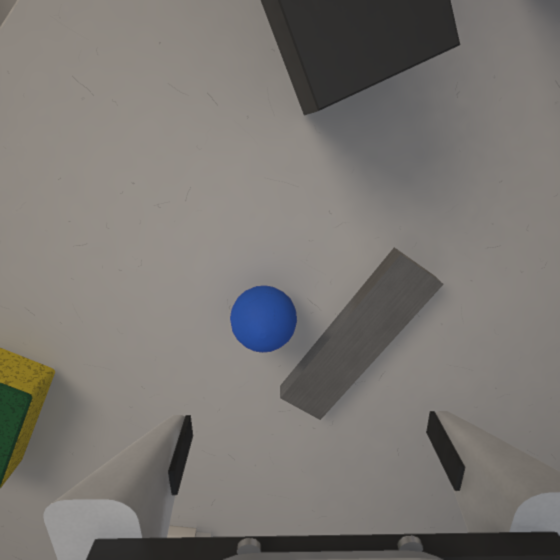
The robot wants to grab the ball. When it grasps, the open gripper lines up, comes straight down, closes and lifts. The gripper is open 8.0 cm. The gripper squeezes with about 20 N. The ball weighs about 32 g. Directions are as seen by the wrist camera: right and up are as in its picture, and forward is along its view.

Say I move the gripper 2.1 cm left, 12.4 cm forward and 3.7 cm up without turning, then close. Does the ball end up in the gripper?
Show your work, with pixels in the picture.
Open fingertips: (203, 298) and (323, 296)
Their height above the table: 3.1 cm
Way in: clear.
The fingers overlap it by 1.0 cm from their tips.
They meet a corner or a slope.
That's too steep for friction to hold.
Answer: No

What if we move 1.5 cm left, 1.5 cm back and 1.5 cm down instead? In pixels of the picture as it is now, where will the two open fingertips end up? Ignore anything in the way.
(129, 493) and (395, 489)

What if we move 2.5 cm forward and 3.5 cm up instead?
(206, 314) and (403, 312)

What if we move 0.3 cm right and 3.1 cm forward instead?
(216, 396) and (405, 394)

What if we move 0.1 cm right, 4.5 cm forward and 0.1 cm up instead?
(216, 384) and (390, 381)
